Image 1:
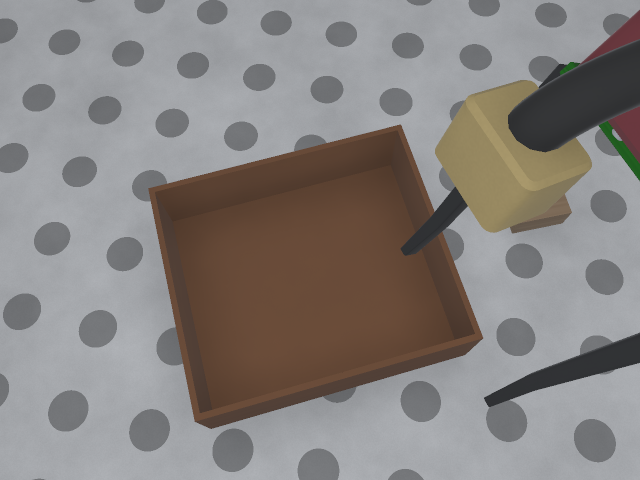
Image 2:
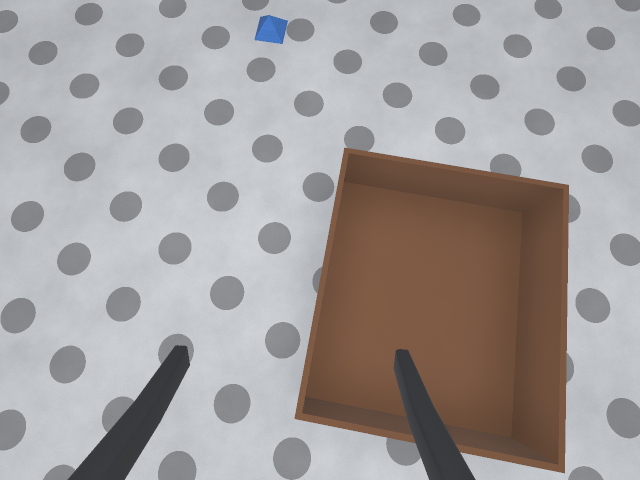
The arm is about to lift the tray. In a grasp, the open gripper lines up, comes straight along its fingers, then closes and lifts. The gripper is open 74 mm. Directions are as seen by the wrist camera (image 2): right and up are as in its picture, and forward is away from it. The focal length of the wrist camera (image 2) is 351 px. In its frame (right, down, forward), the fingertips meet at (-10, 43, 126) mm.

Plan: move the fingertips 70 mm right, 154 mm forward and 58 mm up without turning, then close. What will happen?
The fingers miss it, and close on air.

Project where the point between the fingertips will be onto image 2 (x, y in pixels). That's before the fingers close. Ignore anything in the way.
(395, 220)
